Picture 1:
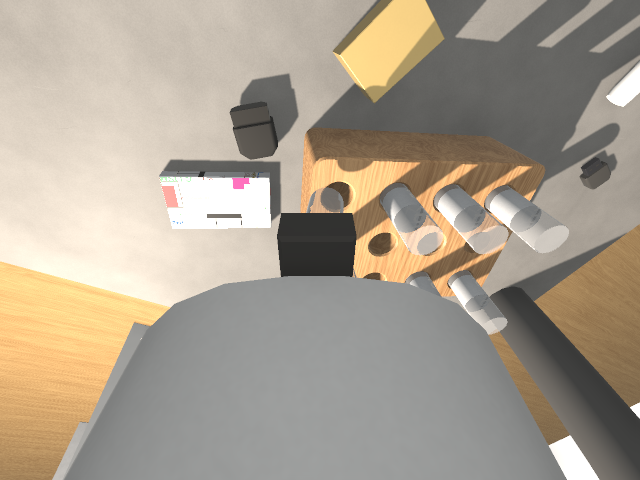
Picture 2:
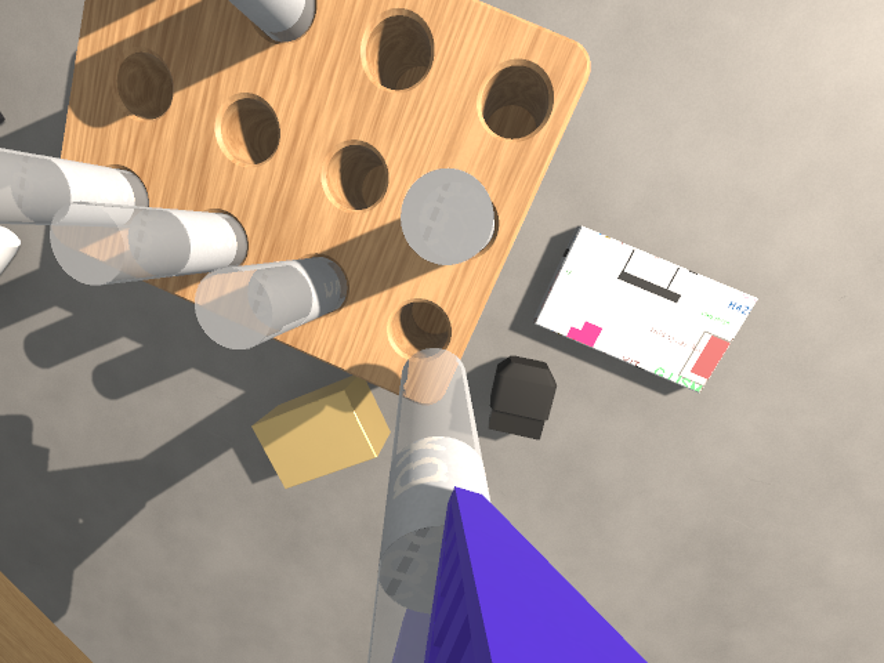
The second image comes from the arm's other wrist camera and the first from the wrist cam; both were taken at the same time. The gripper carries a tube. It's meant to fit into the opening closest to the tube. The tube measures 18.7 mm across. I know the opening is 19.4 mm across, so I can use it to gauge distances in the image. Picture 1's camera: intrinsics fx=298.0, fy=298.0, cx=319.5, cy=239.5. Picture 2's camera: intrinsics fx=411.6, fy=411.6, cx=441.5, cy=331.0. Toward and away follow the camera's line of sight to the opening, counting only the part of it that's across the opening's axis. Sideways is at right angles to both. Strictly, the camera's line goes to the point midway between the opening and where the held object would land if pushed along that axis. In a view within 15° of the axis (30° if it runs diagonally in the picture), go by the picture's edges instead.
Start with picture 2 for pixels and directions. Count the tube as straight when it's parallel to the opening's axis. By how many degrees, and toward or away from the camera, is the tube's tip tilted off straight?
3 degrees, toward the camera.
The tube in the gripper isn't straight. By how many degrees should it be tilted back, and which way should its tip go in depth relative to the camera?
3°, tip away from the camera
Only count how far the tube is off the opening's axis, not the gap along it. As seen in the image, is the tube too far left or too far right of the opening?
Too far right
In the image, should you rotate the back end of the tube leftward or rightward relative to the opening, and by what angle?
Leftward, 13°
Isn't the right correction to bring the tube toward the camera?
Yes
